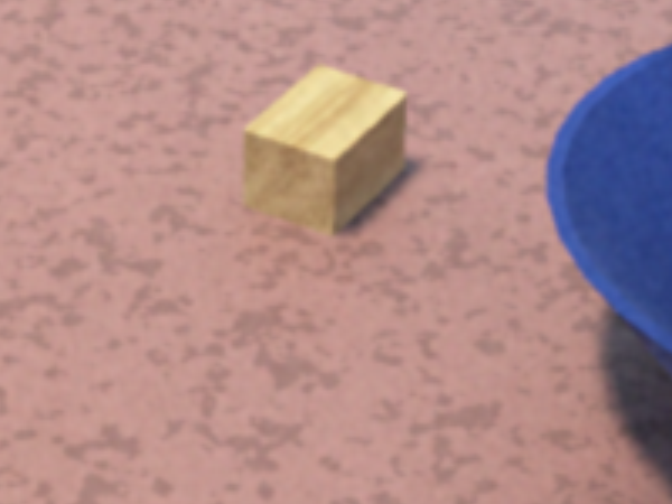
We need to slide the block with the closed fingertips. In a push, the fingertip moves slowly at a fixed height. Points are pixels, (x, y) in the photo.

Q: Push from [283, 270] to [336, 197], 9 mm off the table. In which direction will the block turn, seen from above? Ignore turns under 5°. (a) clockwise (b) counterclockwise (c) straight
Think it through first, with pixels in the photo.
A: In the photo, it goes mostly up.
The center of mass is at [325, 149]. Projected to the push's height, it's at [325, 154].
The push's line passes right of the center of mass.
Pushing up, right of the center of mass, turns it counterclockwise.
Answer: b
